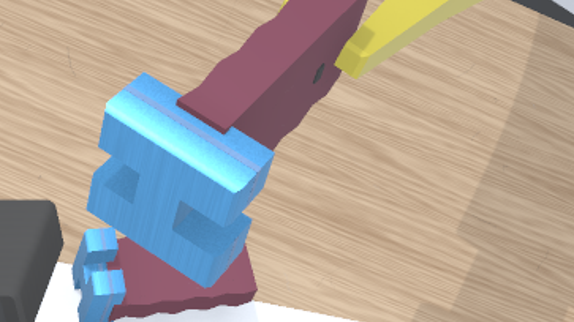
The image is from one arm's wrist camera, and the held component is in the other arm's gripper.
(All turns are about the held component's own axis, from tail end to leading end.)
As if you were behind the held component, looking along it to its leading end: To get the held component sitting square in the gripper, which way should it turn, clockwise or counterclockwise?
Counterclockwise
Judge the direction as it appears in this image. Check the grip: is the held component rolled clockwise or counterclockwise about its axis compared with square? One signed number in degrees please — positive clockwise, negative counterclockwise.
-6
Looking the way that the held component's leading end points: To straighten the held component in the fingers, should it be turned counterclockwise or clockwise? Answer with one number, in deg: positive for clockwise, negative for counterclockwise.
-6
